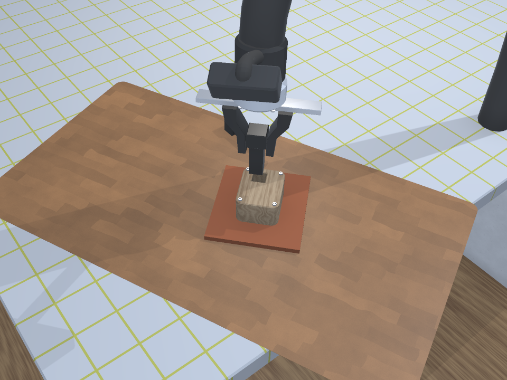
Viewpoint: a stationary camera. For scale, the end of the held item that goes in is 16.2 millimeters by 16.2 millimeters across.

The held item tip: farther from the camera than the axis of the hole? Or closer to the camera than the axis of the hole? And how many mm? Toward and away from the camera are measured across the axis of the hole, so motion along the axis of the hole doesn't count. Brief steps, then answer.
Tip at [256, 169], hole at [259, 176]
Gap along the axis ≈ 10.8 mm
Pushed straight in, it lands at [256, 176]
Its miss has a component of 0.4 px farther from the camera
Scale that way ≈ 0.58 px/mm
Offset = 0.4 / 0.58 = 0.7 mm
So: 0.7 mm farther
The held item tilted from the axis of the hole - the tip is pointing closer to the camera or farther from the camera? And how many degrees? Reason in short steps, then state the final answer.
Tip at [256, 169]
50 mm back along its center line: [257, 137]
If it were straight, that would be at [257, 137]
The difference has a component of 0.0 px farther from the camera
At about 0.58 px/mm, that's 0.0 / 0.58 = 0.0 mm
Its upper end leans asin(0.0 / 50) = 0° that way
So: 0°
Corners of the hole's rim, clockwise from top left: [253, 171], [267, 173], [265, 182], [251, 180]
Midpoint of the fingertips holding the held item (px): [257, 148]
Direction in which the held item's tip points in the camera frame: [-0.01, 0.70, 0.71]
